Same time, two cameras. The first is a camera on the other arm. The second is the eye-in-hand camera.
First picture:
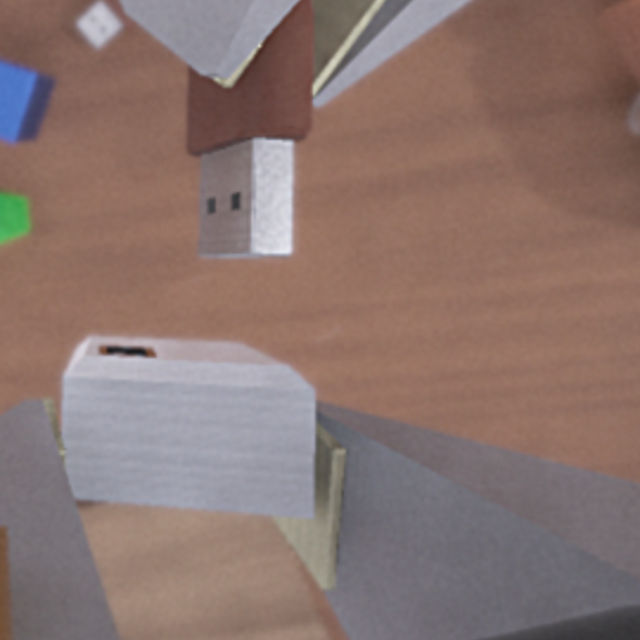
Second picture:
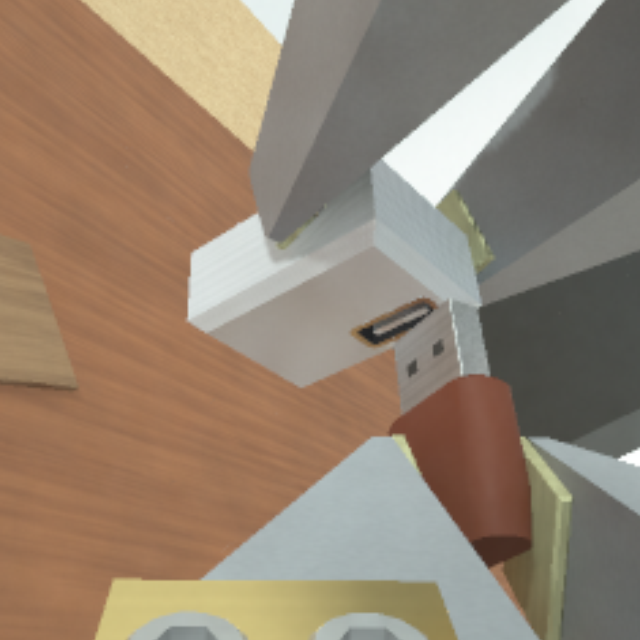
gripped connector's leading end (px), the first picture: [241, 257]
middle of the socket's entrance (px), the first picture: [126, 351]
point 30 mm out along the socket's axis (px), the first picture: [132, 116]
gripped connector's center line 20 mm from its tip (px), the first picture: [245, 74]
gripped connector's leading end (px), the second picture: [433, 325]
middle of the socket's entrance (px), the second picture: [398, 323]
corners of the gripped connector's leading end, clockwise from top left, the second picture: [392, 343], [449, 296], [477, 306], [420, 351]
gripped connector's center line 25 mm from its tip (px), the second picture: [462, 512]
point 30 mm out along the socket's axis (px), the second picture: [420, 512]
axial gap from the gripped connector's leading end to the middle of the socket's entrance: 11.9 mm
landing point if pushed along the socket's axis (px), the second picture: [423, 253]
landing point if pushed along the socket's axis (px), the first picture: [239, 367]

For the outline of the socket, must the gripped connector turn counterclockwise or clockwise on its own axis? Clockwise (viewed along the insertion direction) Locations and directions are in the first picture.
clockwise

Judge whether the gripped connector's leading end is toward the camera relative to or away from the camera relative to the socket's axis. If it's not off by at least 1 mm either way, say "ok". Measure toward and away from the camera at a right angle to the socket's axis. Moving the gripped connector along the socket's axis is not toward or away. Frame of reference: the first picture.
toward

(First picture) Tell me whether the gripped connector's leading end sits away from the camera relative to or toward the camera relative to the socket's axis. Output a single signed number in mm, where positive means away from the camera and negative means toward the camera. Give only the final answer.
-11.2

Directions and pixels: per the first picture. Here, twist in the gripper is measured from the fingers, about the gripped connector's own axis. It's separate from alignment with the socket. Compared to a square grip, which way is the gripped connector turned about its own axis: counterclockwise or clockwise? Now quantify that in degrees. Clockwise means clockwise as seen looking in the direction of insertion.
clockwise, 27.7°
